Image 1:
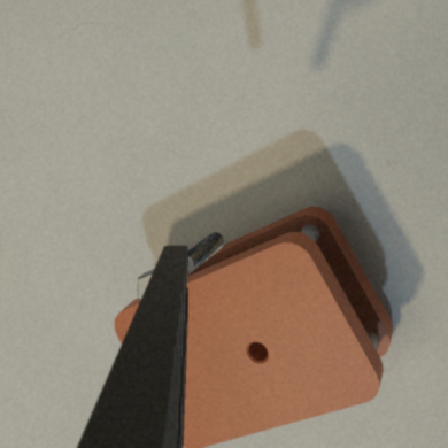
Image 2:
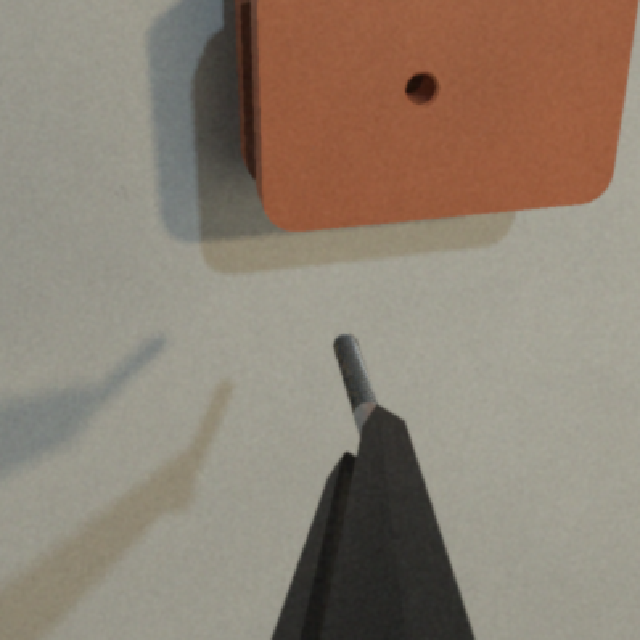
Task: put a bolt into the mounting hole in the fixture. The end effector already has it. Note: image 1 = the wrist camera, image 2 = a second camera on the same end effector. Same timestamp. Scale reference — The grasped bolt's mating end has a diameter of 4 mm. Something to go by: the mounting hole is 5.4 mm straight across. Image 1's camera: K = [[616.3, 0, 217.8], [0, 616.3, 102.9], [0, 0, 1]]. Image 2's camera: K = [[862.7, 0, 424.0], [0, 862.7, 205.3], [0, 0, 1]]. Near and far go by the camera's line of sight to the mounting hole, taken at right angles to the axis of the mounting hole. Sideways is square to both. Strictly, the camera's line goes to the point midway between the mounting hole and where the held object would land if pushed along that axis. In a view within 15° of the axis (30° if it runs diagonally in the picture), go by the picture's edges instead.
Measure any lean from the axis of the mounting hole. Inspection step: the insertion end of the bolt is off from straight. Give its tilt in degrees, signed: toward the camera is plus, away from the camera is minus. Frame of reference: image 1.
-5°
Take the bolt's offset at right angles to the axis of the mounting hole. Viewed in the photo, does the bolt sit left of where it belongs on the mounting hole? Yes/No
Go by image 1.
Yes
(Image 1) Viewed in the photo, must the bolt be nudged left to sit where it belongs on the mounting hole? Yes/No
No
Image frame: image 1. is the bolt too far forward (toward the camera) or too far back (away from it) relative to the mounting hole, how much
too far forward, 31.3 mm
